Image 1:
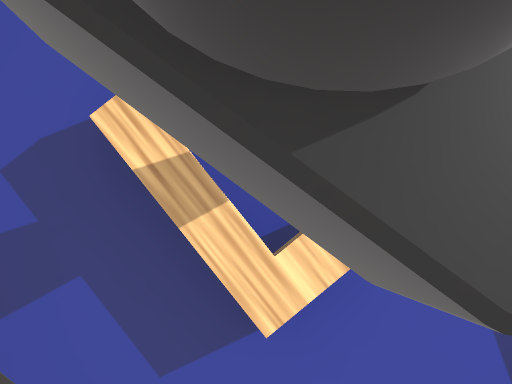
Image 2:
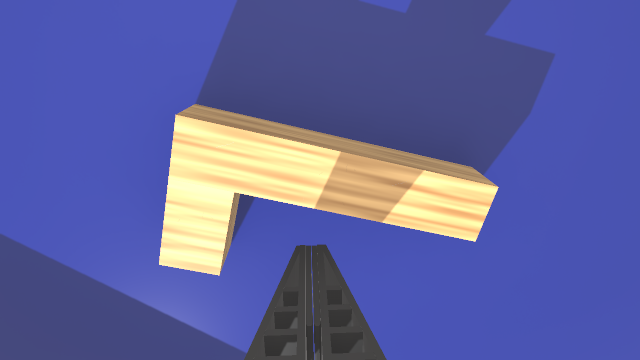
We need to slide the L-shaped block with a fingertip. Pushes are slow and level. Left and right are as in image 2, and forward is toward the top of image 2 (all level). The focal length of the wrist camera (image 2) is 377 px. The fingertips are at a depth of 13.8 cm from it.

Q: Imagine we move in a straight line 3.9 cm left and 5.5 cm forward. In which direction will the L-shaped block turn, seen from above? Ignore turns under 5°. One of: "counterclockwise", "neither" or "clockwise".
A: clockwise

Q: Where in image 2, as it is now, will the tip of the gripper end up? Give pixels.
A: [185, 108]

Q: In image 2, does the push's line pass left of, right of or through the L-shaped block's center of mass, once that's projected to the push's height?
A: Left of it
